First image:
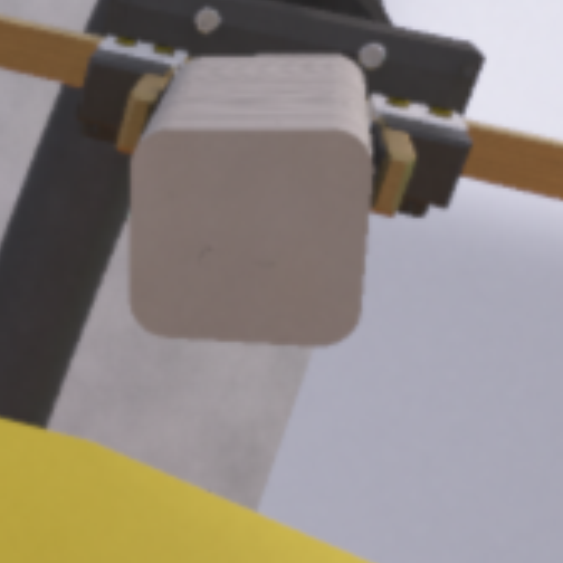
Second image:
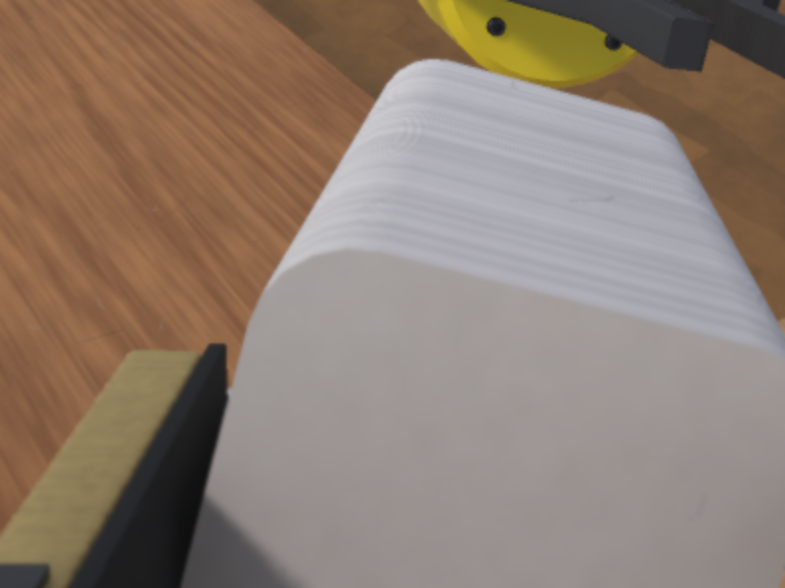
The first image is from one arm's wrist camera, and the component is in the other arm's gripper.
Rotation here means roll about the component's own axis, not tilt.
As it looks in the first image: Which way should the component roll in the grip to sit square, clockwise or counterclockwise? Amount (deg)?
clockwise, 14 degrees
